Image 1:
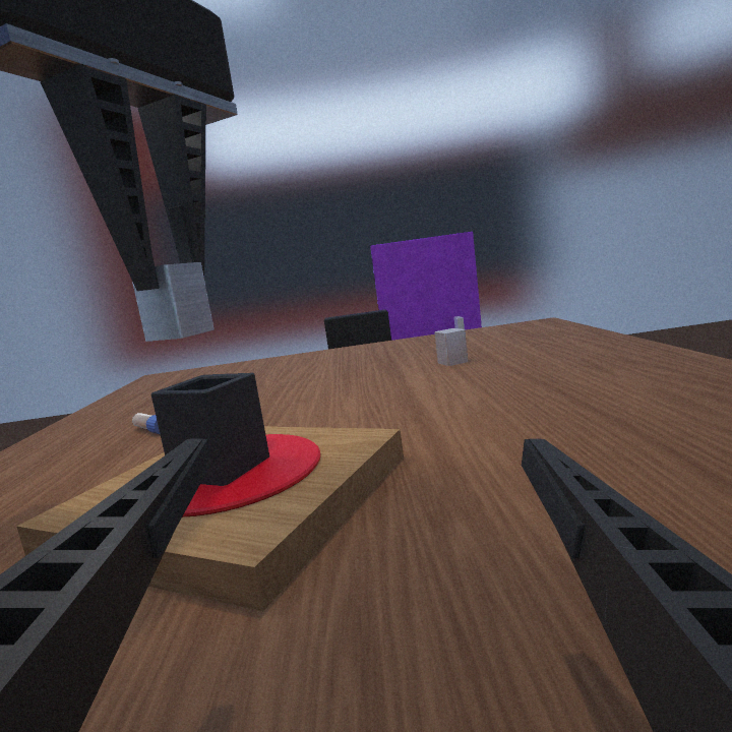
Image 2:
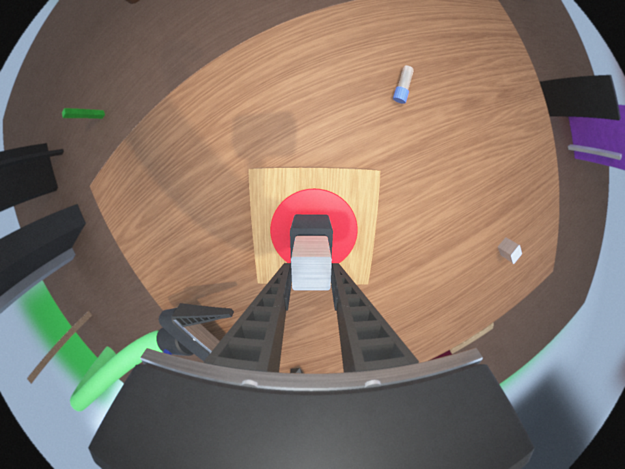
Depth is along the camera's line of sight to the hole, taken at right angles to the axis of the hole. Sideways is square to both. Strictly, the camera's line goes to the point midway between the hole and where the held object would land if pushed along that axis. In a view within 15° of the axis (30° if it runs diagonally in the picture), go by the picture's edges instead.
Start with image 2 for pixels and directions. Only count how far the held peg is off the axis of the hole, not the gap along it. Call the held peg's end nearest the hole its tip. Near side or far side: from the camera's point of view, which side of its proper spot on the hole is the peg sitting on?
Near side
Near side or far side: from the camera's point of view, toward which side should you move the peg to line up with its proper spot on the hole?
Far side
